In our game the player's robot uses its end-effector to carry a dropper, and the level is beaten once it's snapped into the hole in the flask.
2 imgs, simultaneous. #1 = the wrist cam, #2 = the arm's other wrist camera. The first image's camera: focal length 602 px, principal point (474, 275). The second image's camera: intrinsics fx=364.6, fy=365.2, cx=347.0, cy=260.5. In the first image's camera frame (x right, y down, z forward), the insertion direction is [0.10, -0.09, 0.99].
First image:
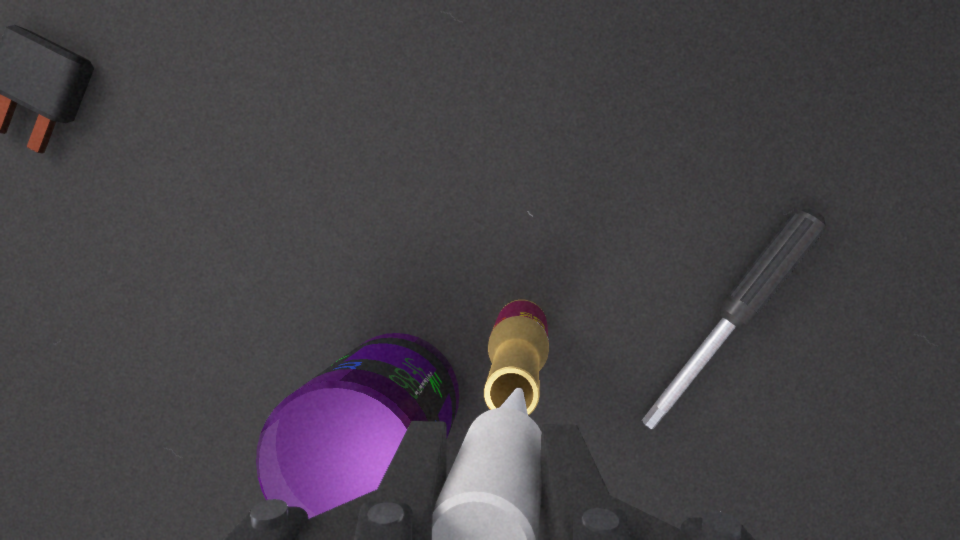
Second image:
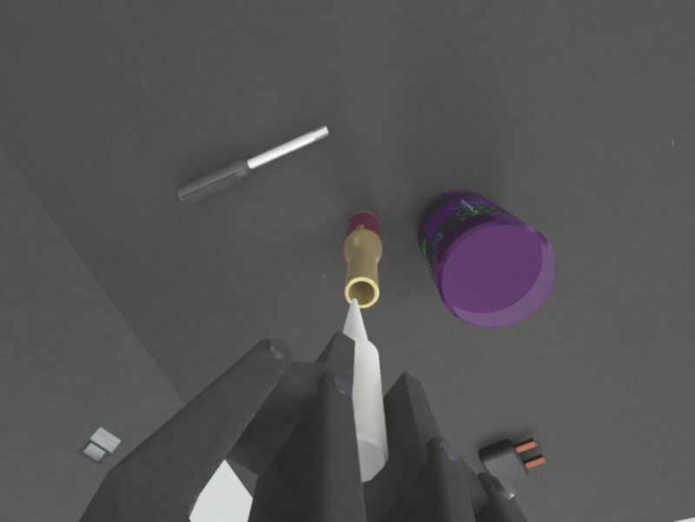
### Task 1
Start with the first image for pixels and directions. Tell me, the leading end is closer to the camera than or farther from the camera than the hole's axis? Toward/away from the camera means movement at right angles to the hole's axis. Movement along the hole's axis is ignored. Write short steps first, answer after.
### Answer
The first image: leading end at (518, 392), hole at (511, 394)
The second image: leading end at (354, 300), hole at (361, 293)
Let g be the gap along the axis, d the offset away from the first image's camera, and s the offset to the right in the first image
s ≈ 1.9 mm
In the first image it looks -0.8 mm out along the axis: 0.29 g + 0.96 d - 0.02 s = -0.8
In the second image it looks 3.5 mm out along the axis: 0.43 g - 0.71 d - 0.55 s = 3.5
Solving: g = 6.2 mm, d = -2.7 mm
Answer: Closer
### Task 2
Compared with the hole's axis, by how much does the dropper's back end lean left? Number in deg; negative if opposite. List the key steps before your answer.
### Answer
Leading end at (518, 392)
50 mm back along its center line: (500, 464)
If it were straight, that would be at (511, 466)
The difference has a component of 10.8 px left
At about 5.24 px/mm, that's 10.8 / 5.24 = 2.1 mm
Its back end leans asin(2.1 / 50) = 2° that way, so its leading end points right
Answer: +2
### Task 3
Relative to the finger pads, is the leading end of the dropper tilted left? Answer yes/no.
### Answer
No
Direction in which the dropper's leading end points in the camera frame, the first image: [0.14, -0.09, 0.99]
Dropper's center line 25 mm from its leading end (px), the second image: (354, 332)
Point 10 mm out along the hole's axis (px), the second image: (361, 303)
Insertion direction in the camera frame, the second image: [0.05, -0.35, 0.93]
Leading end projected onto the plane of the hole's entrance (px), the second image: (354, 294)
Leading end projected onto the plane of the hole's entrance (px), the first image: (519, 385)
